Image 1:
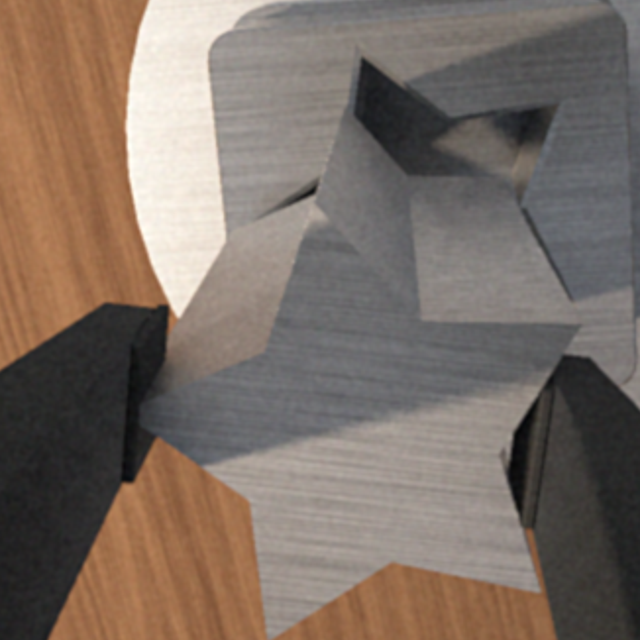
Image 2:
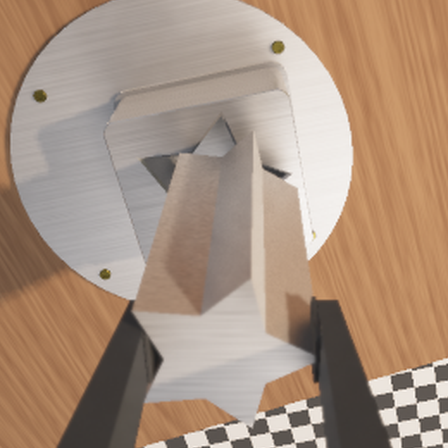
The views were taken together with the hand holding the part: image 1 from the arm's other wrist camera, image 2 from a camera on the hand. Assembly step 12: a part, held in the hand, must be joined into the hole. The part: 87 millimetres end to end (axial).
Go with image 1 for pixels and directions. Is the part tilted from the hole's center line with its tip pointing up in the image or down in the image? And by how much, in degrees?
1 degree down
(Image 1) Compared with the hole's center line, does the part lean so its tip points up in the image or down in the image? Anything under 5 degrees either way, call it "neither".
neither
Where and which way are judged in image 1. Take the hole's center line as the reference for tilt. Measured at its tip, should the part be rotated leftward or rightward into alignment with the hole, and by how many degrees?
Rightward, 3°
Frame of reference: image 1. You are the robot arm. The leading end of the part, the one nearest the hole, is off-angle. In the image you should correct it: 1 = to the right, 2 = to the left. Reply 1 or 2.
1
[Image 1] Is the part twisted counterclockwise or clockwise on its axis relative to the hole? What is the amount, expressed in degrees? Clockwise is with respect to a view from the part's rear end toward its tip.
11 degrees clockwise
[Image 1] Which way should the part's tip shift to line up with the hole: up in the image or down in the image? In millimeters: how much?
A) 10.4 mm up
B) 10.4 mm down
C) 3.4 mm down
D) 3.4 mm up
D
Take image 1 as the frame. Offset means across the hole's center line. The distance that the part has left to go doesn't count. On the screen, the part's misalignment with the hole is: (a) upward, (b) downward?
(b) downward
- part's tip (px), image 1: (374, 247)
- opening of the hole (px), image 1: (425, 214)
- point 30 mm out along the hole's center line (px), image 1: (421, 257)
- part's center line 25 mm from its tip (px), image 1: (372, 283)
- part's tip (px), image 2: (233, 188)
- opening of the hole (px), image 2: (213, 189)
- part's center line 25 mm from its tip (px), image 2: (231, 222)
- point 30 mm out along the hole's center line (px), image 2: (212, 227)
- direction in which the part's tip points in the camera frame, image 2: [0.00, -0.48, 0.88]
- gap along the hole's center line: 9.1 mm
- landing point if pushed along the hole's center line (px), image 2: (233, 177)
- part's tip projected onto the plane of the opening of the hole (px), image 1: (377, 234)
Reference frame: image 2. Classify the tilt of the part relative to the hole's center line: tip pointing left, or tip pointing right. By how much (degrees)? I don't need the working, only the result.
3 degrees right
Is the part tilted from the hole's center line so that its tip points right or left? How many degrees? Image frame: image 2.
3 degrees right
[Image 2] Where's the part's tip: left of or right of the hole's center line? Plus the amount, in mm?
7.1 mm right
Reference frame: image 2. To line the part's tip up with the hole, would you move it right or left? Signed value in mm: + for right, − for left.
-7.1
